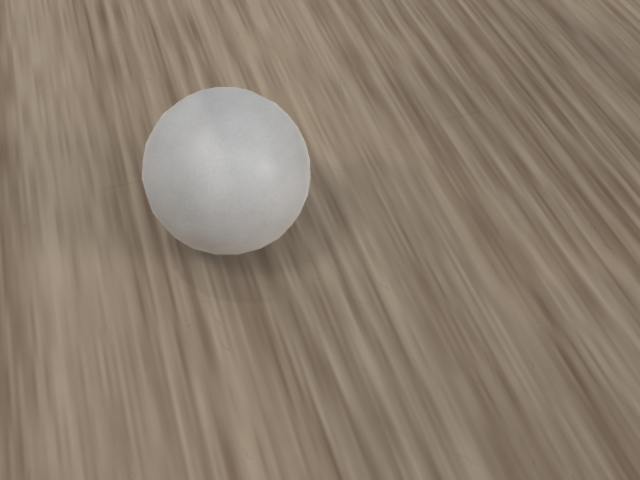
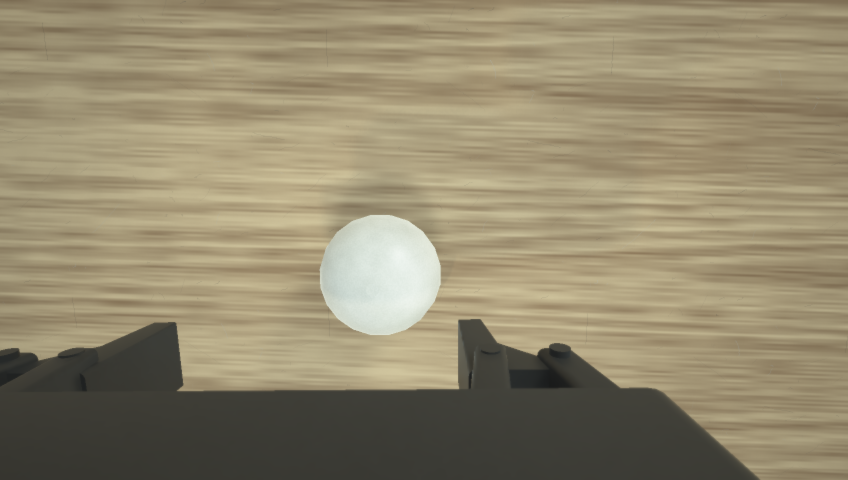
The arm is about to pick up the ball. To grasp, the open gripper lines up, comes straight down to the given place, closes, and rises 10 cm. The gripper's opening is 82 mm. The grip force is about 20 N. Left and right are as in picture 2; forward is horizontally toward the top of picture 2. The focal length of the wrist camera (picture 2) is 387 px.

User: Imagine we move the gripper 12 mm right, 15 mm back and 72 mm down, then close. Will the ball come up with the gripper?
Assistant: No

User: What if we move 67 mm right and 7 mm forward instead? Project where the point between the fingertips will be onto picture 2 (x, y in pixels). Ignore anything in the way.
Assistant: (548, 331)

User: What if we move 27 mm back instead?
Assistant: (323, 437)

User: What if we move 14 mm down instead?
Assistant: (330, 334)

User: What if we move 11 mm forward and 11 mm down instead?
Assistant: (325, 306)

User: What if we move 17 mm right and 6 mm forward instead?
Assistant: (376, 335)

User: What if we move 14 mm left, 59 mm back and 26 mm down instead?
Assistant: (308, 469)

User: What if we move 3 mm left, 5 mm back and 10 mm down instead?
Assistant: (317, 354)

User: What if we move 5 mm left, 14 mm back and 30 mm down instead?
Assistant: (328, 354)
